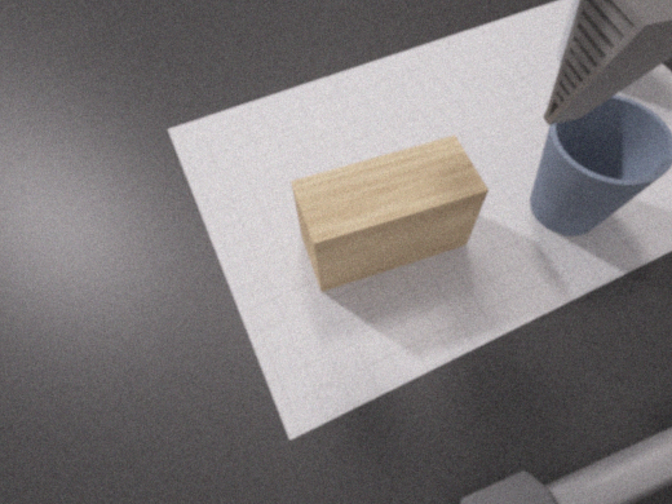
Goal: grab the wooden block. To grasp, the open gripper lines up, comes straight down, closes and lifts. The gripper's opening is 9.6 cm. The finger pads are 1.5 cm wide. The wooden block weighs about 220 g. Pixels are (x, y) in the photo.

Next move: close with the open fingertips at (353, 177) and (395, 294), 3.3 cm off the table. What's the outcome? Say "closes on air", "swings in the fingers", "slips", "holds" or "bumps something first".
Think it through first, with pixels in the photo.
Way in: clear.
The fingers overlap it by 3.4 cm from their tips.
Width at the pads: 4.9 cm
Once gripped, the pads press on it about 5° from head-on.
Weight: about 220 g
Center of mass: (386, 215), 1.3 cm horizontally from the middle of where it's gripped
The pads can hold that.
Answer: holds
